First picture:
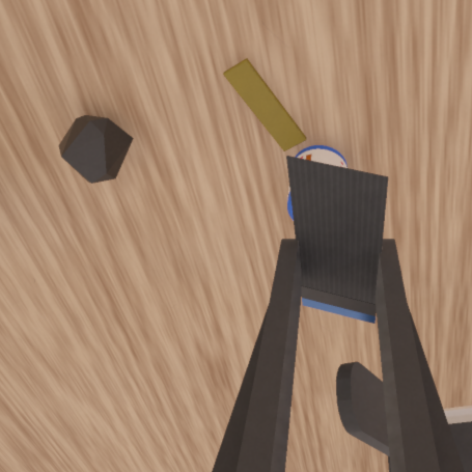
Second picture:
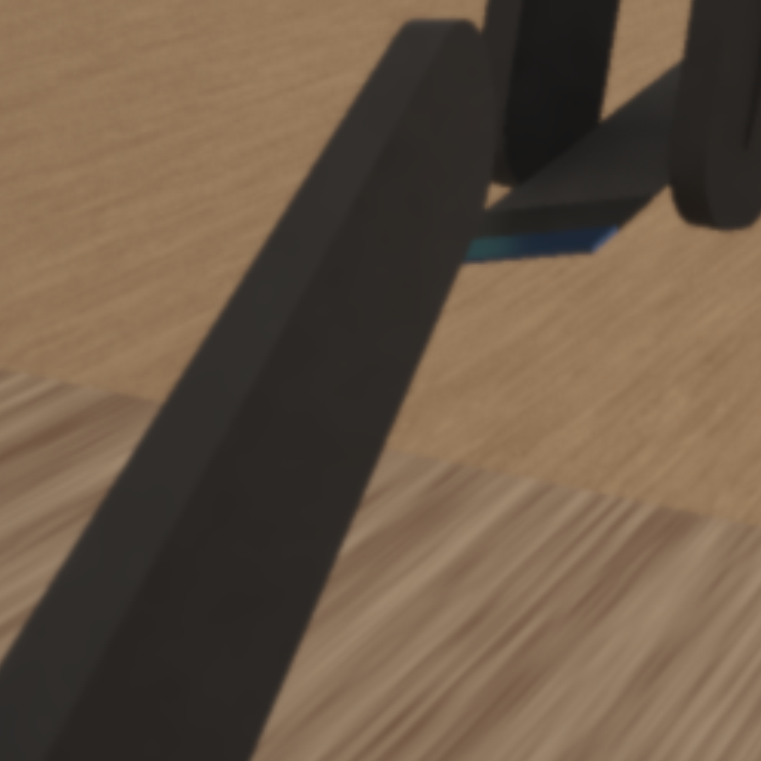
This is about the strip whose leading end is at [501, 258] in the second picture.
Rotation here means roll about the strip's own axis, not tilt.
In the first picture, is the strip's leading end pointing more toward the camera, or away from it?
Away
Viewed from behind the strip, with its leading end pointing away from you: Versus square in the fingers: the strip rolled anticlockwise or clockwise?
Clockwise
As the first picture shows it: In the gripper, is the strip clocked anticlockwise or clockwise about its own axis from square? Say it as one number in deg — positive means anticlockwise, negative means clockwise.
-16
